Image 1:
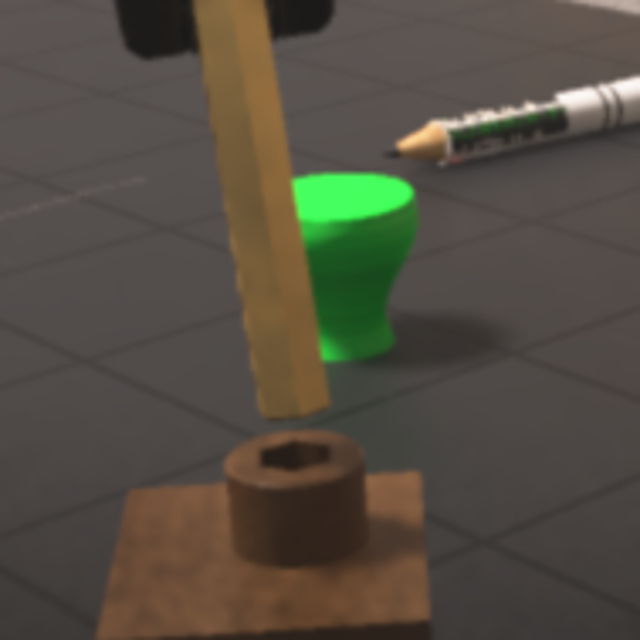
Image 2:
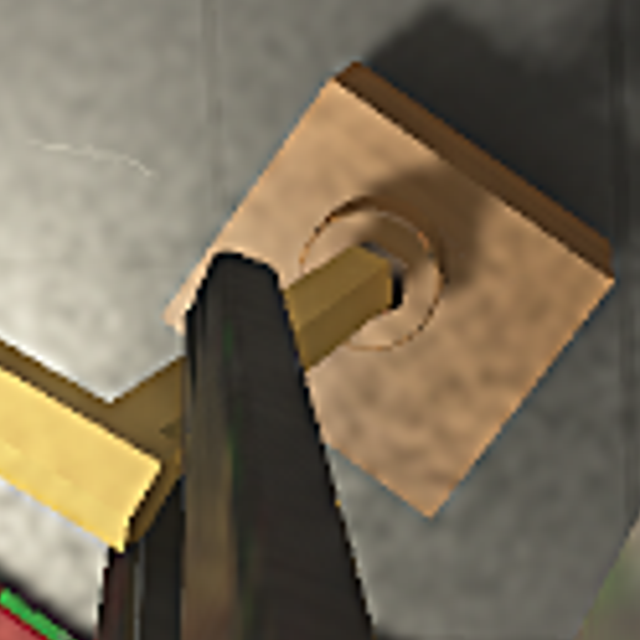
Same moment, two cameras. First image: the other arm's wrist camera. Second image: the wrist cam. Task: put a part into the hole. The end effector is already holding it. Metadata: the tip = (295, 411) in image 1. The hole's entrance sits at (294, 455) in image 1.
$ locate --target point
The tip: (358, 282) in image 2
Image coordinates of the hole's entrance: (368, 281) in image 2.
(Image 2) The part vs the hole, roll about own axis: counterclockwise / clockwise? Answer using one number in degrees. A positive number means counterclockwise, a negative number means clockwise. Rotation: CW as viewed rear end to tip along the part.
11
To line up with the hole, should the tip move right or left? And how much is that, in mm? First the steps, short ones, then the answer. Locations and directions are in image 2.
Tip at (358, 282), hole at (368, 281)
Gap along the axis ≈ 4.7 mm
Pushed straight in, it lands at (364, 272)
Its miss has a component of 4.2 px left
Scale that way ≈ 9.7 px/mm
Offset = 4.2 / 9.7 = 0.4 mm
Final answer: right, 0.4 mm
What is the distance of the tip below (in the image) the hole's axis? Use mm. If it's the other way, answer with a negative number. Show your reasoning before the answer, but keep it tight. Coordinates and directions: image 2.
Tip at (358, 282), hole at (368, 281)
Gap along the axis ≈ 4.7 mm
Pushed straight in, it lands at (364, 272)
Its miss has a component of 8.1 px toward the top of the picture
Scale that way ≈ 9.55 px/mm
Offset = 8.1 / 9.55 = 0.8 mm
Final answer: -0.8
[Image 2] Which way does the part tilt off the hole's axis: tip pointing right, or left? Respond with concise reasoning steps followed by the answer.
Tip at (358, 282)
50 mm back along its center line: (175, 415)
If it were straight, that would be at (277, 422)
The difference has a component of 104.3 px left
At about 13.29 px/mm, that's 104.3 / 13.29 = 7.8 mm
Its rear end leans asin(7.8 / 50) = 9° that way, so its tip points right
Final answer: right
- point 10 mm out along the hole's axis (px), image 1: (287, 368)
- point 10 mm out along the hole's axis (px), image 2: (356, 302)
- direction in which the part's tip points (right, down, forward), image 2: [0.37, -0.10, 0.93]
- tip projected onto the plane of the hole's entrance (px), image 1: (298, 452)
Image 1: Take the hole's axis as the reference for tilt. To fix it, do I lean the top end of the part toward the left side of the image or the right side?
Right side
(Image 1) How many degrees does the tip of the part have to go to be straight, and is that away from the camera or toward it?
8°, away from the camera
